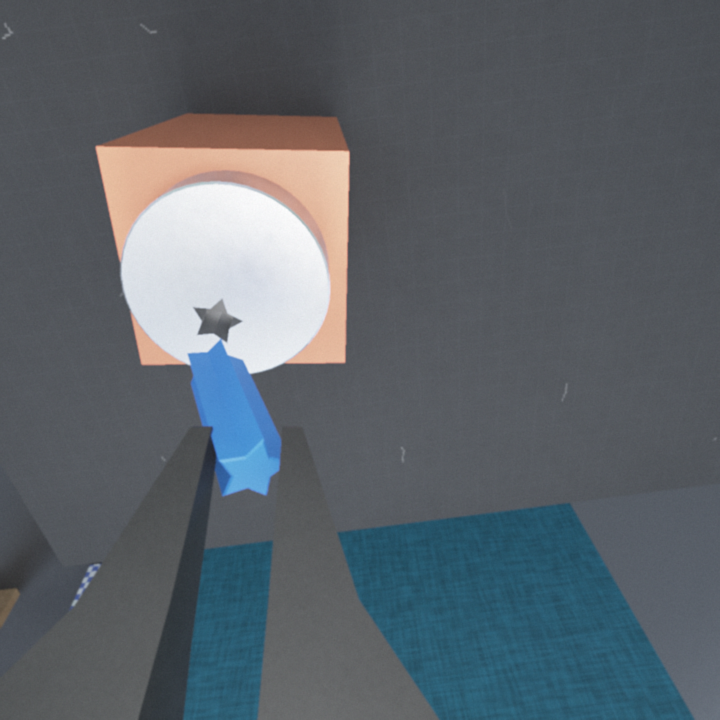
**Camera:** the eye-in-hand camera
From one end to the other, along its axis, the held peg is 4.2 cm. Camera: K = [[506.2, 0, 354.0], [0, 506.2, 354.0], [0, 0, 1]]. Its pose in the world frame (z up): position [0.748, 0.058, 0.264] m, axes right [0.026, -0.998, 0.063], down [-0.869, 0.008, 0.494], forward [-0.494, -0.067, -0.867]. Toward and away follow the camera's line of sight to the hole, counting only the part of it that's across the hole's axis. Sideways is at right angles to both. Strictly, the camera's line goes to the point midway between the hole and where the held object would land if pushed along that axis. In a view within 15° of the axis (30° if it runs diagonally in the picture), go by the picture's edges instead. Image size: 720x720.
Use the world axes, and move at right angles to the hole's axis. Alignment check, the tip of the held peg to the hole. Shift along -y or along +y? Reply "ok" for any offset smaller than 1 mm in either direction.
+y
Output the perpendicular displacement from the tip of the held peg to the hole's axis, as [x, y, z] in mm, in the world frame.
[0.2, 3.4, 0.0]
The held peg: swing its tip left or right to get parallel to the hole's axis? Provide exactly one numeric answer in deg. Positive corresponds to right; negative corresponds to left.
18
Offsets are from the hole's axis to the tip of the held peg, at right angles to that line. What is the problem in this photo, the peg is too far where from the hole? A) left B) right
B
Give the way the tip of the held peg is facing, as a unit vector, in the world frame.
[0.01, 0.34, -0.94]
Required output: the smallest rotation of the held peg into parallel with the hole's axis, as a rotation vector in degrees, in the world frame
[-20, 0, 0]
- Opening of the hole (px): [216, 321]
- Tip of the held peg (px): [213, 363]
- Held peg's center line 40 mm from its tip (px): [250, 465]
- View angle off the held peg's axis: 31°
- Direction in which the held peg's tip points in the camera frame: [-0.40, -0.47, 0.79]
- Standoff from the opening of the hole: 24 mm
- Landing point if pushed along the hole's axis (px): [228, 321]
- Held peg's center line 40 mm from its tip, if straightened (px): [174, 474]
